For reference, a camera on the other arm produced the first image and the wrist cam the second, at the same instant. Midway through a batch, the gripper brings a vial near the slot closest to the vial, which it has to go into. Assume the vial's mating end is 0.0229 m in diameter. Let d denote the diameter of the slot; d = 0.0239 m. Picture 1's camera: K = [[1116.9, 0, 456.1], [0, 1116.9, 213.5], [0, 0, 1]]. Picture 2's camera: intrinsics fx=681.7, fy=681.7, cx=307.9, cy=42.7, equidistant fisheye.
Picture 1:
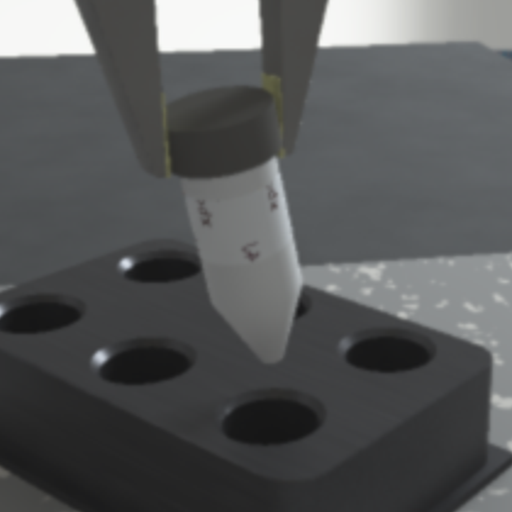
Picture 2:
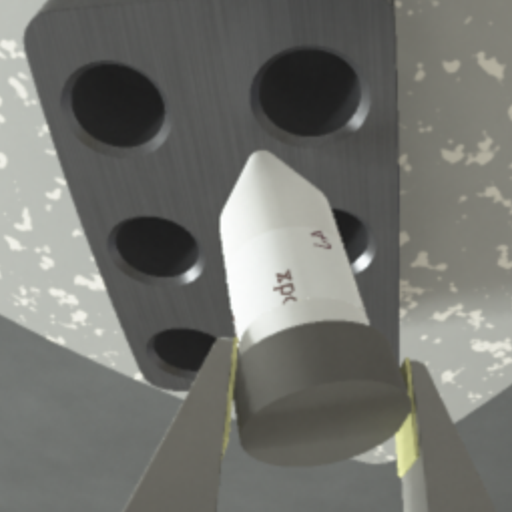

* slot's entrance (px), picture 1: [270, 415]
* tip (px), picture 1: [272, 357]
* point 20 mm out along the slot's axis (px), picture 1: [268, 342]
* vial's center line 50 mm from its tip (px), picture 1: [232, 184]
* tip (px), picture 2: [261, 160]
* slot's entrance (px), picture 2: [310, 99]
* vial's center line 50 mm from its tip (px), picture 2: [303, 333]
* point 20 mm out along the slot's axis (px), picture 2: [310, 150]
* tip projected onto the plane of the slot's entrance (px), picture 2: [263, 140]
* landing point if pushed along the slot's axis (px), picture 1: [272, 383]

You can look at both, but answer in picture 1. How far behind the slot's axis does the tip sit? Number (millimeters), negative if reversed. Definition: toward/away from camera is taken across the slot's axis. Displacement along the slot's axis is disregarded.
16

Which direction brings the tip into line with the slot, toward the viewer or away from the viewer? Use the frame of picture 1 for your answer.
toward

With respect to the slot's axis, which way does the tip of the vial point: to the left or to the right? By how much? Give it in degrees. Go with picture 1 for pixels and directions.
right, 10°

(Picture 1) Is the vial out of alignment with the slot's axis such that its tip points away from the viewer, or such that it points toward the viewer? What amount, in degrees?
away, 6°

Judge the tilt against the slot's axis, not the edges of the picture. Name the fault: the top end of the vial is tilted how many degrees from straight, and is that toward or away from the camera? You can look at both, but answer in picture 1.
6 degrees toward the camera

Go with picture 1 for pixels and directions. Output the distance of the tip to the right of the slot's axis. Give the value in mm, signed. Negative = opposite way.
1

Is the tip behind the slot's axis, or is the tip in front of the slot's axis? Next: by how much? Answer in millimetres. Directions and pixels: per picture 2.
behind, 12 mm

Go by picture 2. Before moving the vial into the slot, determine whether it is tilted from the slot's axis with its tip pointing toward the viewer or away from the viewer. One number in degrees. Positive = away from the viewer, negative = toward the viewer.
-1

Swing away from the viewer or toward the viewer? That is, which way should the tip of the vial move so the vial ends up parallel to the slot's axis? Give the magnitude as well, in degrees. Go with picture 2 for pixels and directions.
away, 1°
